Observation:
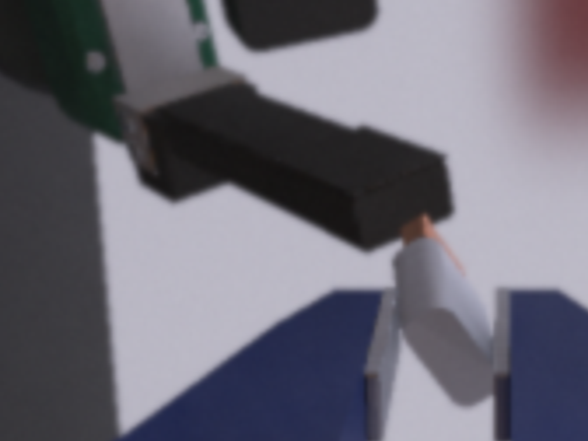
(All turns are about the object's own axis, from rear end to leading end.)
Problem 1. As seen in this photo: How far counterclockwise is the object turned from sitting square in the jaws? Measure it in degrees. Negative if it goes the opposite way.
31
